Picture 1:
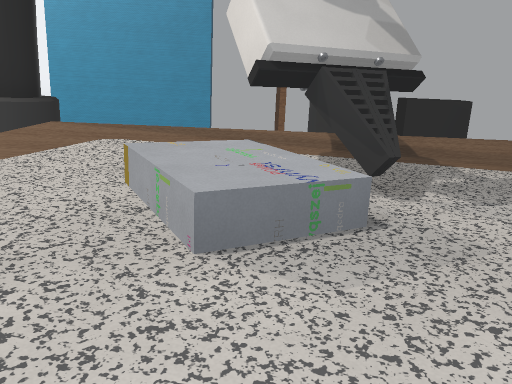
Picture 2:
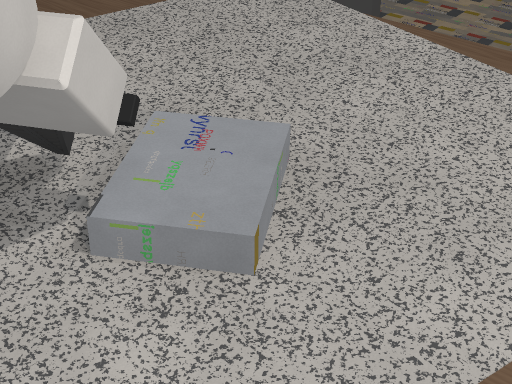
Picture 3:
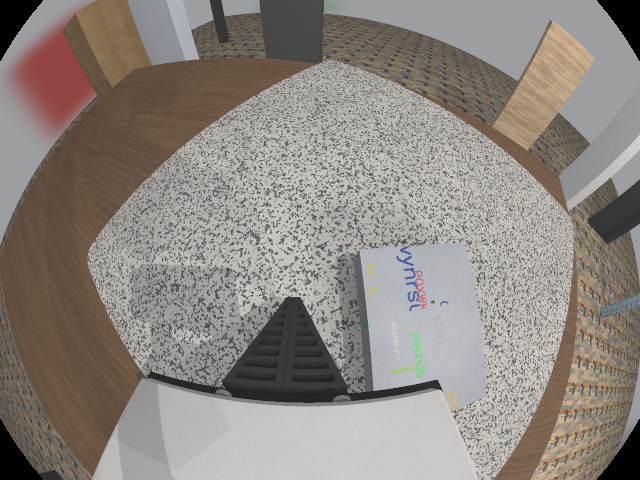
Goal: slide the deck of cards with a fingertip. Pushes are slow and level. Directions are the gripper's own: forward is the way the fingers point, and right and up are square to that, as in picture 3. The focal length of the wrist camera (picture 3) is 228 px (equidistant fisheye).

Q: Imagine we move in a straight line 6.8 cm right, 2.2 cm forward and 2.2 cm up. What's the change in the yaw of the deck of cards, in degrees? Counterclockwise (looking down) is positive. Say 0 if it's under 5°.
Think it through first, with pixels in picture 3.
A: The push goes from [294, 310] to [416, 248].
In picture 3, it goes mostly right.
The center of mass is at [424, 332].
The push's line passes above the center of mass.
Pushing right, above the center of mass, turns it clockwise.
Answer: -37

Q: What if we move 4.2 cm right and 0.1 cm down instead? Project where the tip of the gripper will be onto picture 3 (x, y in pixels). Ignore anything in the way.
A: [379, 308]

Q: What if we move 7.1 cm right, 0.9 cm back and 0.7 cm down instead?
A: [433, 322]

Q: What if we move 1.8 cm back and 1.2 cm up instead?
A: [289, 314]
